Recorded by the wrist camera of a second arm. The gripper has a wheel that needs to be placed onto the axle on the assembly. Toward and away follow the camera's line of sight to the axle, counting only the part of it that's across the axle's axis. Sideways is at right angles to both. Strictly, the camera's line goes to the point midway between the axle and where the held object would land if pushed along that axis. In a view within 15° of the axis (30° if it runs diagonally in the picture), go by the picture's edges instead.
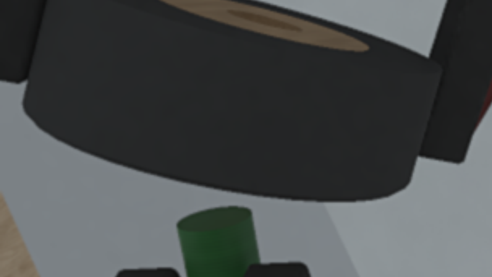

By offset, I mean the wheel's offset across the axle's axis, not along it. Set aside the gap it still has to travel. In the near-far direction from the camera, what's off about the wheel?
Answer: It's too far from the camera.
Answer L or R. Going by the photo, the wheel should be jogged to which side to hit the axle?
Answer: L
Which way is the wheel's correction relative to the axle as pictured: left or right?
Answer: Left
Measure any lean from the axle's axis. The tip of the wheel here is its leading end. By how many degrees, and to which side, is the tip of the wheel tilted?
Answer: 22° to the left
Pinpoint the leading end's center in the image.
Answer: (232, 144)
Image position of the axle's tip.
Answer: (214, 218)
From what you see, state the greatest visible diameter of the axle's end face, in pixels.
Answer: 77
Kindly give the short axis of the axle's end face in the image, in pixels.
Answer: 22
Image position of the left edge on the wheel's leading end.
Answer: (21, 107)
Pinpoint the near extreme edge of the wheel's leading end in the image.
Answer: (244, 196)
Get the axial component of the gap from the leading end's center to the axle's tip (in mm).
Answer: 8.7
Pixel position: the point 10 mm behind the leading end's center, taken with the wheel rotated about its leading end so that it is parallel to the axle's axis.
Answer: (218, 70)
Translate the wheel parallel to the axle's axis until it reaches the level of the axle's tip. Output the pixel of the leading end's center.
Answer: (243, 207)
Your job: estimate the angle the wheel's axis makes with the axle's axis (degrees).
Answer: 22
